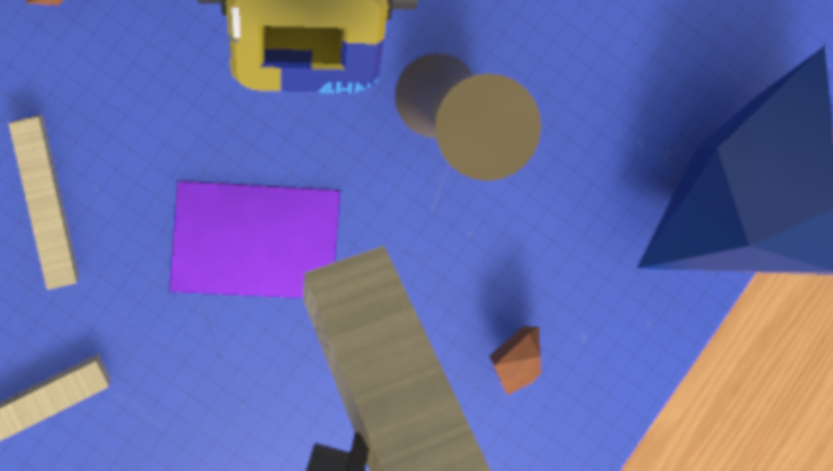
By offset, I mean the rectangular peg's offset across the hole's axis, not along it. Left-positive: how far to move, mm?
5.3 mm
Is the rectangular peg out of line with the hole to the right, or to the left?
right
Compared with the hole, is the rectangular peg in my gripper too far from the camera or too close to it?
It's too far from the camera.
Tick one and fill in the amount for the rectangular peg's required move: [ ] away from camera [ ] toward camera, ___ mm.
Toward camera, 3.9 mm
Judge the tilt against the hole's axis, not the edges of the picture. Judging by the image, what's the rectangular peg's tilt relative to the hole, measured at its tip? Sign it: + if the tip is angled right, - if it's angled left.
-21.7°
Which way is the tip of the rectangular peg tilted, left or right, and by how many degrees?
Left, 21.7 degrees
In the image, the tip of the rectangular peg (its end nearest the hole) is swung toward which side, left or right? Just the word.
left
